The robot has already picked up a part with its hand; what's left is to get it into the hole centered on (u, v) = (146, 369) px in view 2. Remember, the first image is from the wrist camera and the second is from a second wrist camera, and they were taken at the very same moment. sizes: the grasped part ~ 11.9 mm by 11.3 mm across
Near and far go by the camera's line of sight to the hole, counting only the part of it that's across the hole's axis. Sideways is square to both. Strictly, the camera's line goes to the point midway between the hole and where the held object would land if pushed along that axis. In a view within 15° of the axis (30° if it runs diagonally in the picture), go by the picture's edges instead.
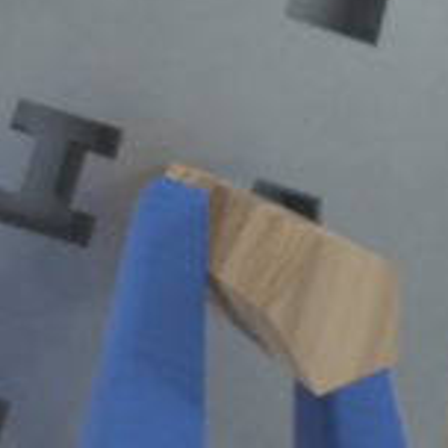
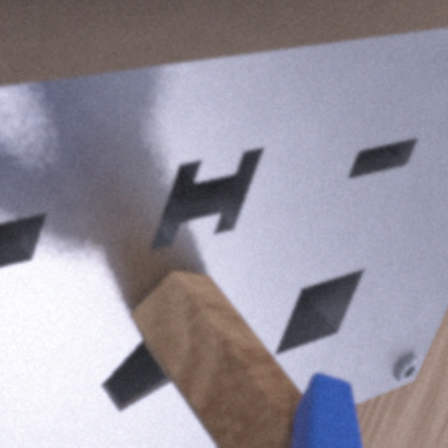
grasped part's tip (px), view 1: [186, 215]
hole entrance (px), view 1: [276, 238]
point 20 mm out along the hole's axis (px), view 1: [327, 268]
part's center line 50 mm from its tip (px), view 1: [318, 299]
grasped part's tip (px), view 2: [169, 304]
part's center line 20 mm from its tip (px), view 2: [256, 421]
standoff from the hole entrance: 0 mm
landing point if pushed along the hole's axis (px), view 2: [169, 302]
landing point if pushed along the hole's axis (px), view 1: [186, 214]
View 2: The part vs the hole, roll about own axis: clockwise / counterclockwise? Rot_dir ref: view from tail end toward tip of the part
clockwise
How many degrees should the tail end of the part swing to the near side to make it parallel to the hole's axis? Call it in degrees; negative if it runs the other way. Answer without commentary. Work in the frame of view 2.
1
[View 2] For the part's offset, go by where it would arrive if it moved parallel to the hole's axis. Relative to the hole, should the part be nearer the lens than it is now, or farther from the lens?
Farther
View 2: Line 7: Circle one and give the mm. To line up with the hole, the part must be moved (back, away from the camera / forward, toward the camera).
Back, away from the camera, 9 mm
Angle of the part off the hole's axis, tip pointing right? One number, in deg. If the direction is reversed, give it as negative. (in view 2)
0
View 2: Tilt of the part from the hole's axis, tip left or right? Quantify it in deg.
0 degrees
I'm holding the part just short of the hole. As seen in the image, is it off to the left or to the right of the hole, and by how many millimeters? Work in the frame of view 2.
To the right, 7 mm
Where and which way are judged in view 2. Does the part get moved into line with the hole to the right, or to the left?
left
